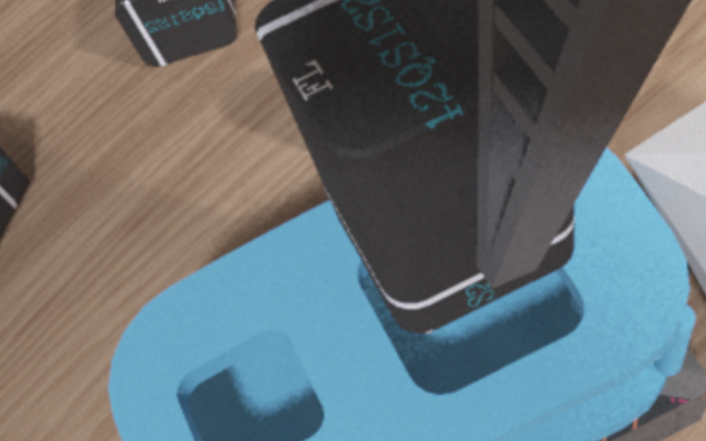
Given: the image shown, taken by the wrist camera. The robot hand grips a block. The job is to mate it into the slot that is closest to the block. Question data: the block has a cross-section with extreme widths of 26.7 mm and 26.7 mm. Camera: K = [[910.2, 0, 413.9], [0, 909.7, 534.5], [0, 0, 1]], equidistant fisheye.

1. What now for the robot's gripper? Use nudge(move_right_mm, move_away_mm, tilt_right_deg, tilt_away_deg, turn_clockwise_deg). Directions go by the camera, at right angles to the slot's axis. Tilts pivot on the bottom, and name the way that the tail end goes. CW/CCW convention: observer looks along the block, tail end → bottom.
nudge(0.3, 0.1, 0, 0, 0)

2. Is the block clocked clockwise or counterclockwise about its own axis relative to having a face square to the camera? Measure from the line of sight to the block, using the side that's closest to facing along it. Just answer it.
counterclockwise
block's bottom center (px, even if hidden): (452, 227)
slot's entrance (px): (468, 288)
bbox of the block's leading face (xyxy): [333, 128, 580, 341]
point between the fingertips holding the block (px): (449, 179)
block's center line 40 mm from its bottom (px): (406, 28)
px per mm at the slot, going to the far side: 5.6
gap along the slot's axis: 0.0184 m
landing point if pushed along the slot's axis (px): (466, 288)
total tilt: 0 degrees
